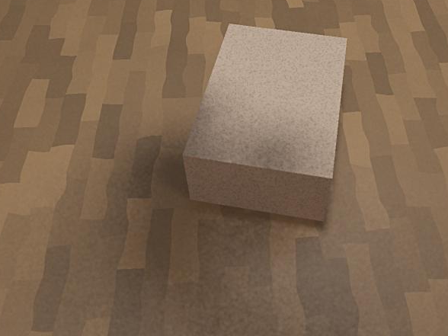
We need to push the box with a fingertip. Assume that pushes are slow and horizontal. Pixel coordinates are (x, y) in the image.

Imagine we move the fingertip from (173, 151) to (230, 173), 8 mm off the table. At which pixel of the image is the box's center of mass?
(272, 114)

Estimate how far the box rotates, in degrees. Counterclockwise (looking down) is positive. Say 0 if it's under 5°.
20
